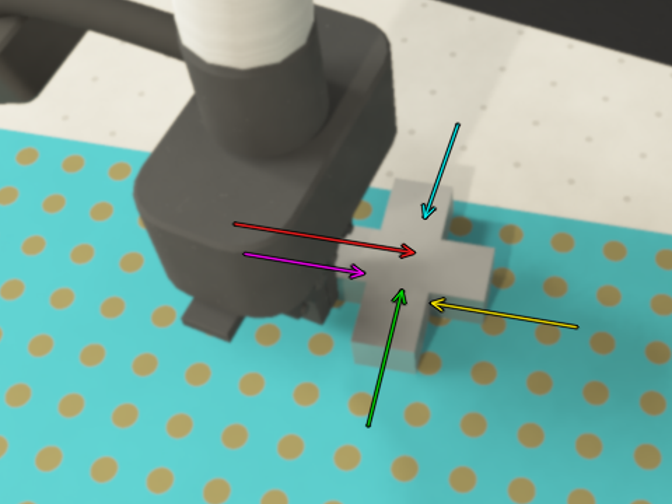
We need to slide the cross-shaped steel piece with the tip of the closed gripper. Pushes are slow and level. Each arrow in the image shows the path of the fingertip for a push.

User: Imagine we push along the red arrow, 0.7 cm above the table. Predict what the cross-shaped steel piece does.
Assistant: It slides, and turns clockwise by about 20° (seen from above).

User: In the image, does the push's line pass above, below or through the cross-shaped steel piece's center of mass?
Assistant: Above it

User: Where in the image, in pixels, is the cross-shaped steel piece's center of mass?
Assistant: (405, 272)

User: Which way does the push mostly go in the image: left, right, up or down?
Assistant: right

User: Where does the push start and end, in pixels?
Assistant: From (234, 224) to (413, 252)
